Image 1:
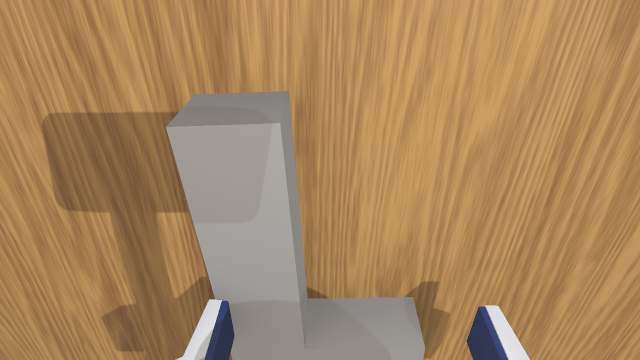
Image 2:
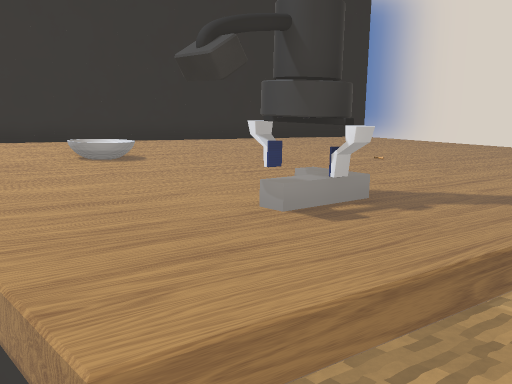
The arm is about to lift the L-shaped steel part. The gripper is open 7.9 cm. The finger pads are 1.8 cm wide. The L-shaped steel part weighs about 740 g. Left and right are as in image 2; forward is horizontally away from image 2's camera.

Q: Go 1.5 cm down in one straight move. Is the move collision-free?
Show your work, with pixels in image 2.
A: Path of the gripper's tip: (303, 171) to (302, 187)
Height above the table: 2.3 cm to 0.8 cm
After 0.1 cm, a finger hits the L-shaped steel part at (343, 176).
Answer: No.
